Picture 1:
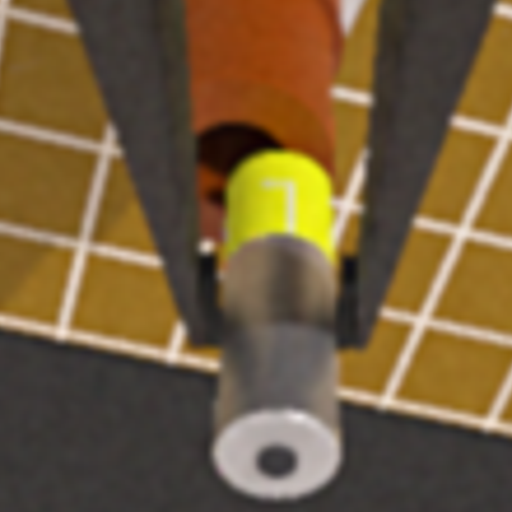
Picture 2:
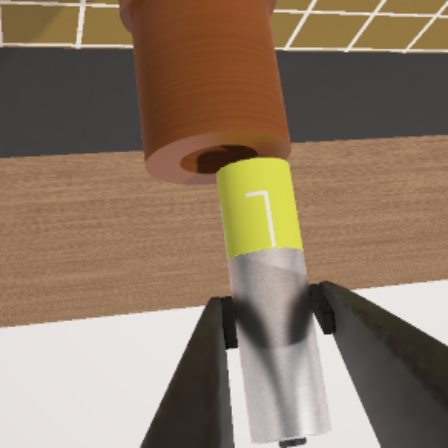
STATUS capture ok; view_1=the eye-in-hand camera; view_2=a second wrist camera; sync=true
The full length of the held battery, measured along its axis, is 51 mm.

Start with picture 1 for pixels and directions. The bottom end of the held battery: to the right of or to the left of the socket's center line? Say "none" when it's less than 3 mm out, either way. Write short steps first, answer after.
Tip at (279, 193), socket at (235, 165)
Gap along the axis ≈ 1.3 mm
Pushed straight in, it lands at (279, 187)
Its miss has a component of 45.1 px right
Scale that way ≈ 7.21 px/mm
Offset = 45.1 / 7.21 = 6.3 mm
=> right

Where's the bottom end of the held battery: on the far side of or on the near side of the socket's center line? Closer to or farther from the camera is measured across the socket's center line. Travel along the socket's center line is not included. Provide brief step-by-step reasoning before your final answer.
Picture 1: tip at (279, 193), socket at (235, 165)
Picture 2: tip at (252, 168), socket at (219, 159)
Let g be the gap along the axis, d the offset away from picture 1's camera, and s the offset to the right in picture 1
s ≈ 6.3 mm
In picture 1 it looks 3.5 mm out along the axis: 0.57 g + 0.82 d - 0.02 s = 3.5
In picture 2 it looks 2.5 mm out along the axis: 0.94 g + 0.35 d + 0.01 s = 2.5
Solving: g = 1.3 mm, d = 3.5 mm
=> far side
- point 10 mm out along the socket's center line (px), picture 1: (233, 208)
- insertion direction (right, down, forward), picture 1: [0.03, -0.66, 0.75]
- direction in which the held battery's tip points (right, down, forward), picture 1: [0.03, -0.68, 0.73]
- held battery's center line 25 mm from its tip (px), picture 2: (271, 296)
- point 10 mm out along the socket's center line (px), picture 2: (225, 210)
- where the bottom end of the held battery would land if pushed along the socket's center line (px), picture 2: (251, 162)
